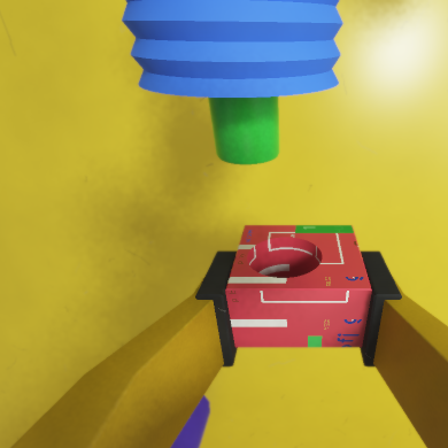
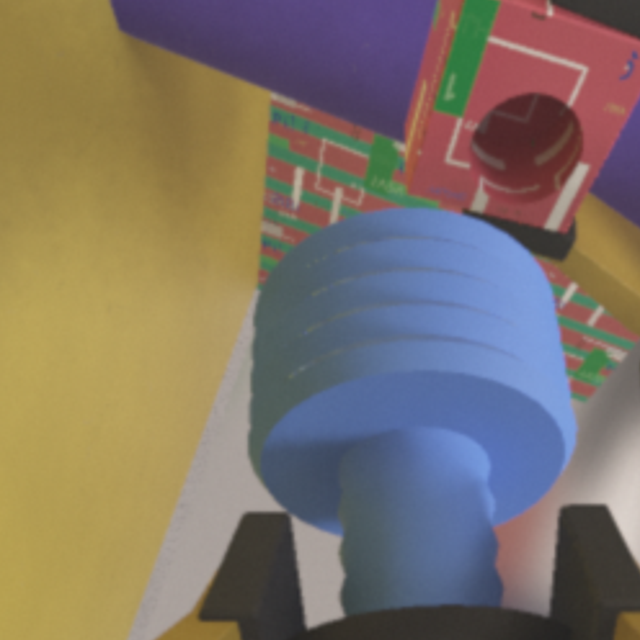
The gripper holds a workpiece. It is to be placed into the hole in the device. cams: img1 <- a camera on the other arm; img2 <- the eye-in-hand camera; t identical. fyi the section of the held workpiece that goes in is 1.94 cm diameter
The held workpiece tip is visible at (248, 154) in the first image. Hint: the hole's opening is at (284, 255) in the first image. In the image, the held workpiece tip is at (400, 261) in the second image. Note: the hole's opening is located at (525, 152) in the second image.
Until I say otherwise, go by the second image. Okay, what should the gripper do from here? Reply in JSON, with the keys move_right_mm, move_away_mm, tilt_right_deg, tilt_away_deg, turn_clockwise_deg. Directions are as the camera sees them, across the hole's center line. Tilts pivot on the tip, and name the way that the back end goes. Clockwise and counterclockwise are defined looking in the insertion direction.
{"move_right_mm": 24.7, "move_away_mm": -2.2, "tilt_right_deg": -2, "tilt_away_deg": 0, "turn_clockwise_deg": 0}
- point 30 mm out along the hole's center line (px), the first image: (281, 149)
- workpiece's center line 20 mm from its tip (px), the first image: (242, 78)
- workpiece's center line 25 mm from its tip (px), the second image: (407, 366)
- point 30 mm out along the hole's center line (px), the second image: (538, 265)
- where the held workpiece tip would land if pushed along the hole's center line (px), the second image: (399, 178)
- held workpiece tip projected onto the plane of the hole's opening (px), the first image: (254, 221)
